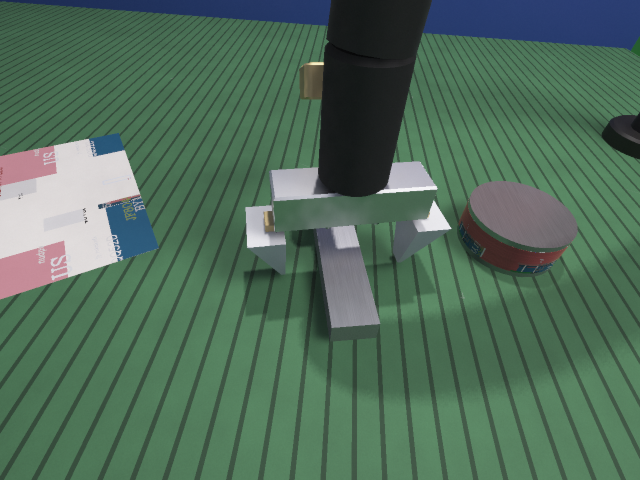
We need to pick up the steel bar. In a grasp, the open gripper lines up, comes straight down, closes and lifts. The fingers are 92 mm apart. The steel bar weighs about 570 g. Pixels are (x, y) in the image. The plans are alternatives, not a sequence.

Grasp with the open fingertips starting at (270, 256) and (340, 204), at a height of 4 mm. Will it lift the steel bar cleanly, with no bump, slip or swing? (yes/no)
no

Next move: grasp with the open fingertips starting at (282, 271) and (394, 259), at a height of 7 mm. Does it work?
Yes.

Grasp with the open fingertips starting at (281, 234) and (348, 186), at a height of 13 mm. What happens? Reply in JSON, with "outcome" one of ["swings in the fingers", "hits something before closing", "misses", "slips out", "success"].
{"outcome": "slips out"}

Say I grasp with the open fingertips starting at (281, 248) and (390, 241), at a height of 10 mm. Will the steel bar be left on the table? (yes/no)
no

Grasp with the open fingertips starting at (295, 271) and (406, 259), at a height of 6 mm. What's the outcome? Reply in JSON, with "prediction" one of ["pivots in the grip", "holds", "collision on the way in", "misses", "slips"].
{"prediction": "holds"}

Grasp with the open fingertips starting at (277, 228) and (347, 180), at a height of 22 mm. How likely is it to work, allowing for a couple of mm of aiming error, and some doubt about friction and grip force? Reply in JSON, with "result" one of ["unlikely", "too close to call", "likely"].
{"result": "unlikely"}

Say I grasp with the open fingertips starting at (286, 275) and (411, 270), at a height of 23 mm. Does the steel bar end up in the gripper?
No

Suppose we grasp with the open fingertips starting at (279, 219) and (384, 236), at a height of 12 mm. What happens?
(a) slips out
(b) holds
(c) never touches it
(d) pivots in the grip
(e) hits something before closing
d

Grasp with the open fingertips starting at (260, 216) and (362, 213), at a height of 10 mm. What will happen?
It swings in the fingers, since they grip too far from its center of mass.

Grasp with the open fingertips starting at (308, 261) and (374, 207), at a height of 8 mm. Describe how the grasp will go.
It swings in the fingers, since they grip too far from its center of mass.
